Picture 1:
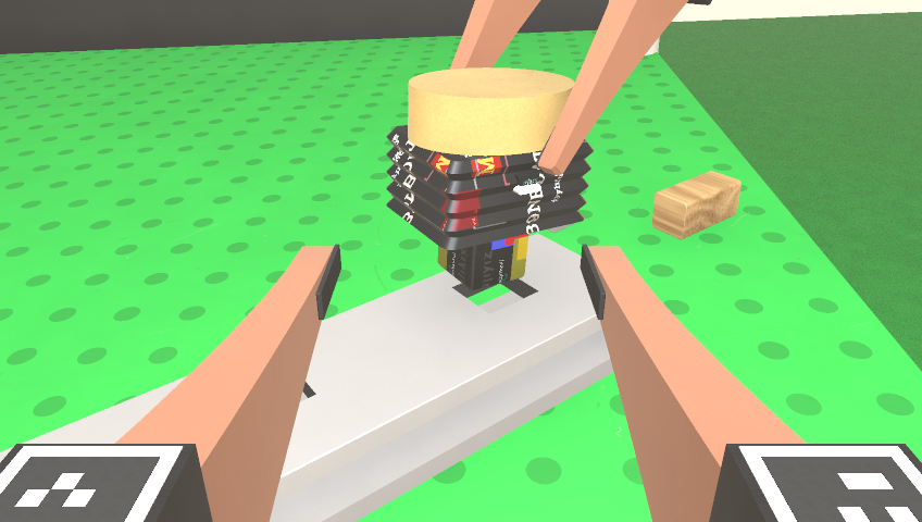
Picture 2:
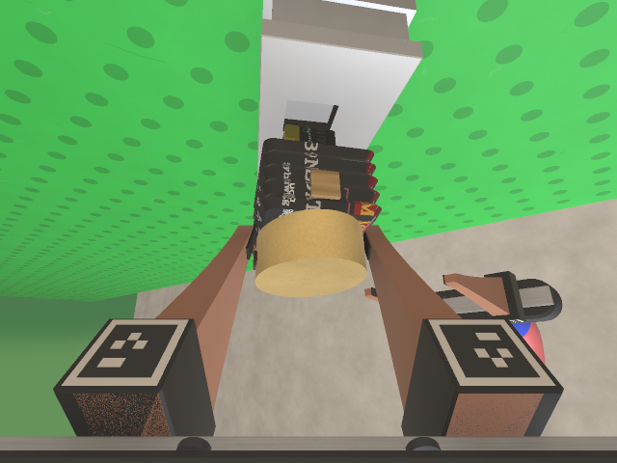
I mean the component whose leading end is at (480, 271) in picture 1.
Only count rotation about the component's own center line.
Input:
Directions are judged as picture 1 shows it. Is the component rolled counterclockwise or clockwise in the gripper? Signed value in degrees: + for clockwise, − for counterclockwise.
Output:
13
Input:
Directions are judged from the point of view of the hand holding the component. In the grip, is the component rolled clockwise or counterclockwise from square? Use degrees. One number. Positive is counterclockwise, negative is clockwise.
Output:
-13
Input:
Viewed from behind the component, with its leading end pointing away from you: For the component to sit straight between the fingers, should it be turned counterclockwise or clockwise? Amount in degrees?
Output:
13 deg counterclockwise
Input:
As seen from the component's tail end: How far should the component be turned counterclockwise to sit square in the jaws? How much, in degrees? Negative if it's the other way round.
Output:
13
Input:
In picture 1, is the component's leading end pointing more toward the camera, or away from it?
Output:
away
